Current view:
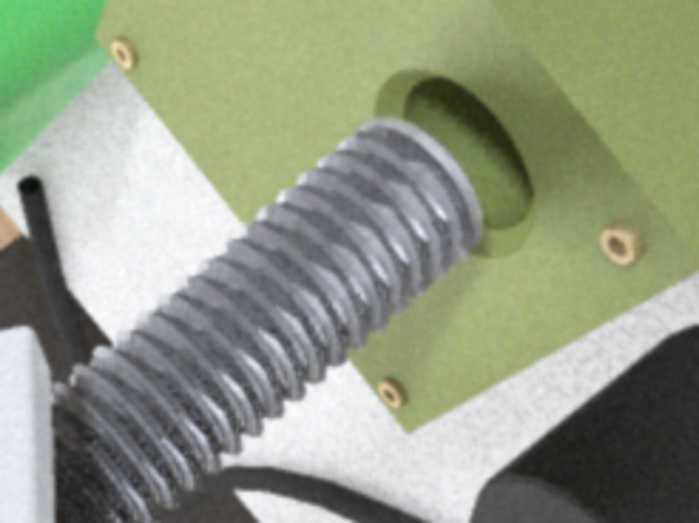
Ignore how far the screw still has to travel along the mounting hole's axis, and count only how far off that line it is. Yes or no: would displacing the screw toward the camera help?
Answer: No

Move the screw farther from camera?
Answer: Yes

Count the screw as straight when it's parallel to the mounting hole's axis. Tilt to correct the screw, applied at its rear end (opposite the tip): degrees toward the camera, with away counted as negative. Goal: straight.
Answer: 4°

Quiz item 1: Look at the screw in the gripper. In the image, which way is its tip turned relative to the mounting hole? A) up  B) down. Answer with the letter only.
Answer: A

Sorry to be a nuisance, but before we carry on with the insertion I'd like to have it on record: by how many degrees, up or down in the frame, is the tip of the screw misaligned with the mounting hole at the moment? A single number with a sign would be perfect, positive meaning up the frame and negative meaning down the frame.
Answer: +4°

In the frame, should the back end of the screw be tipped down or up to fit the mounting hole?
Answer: up
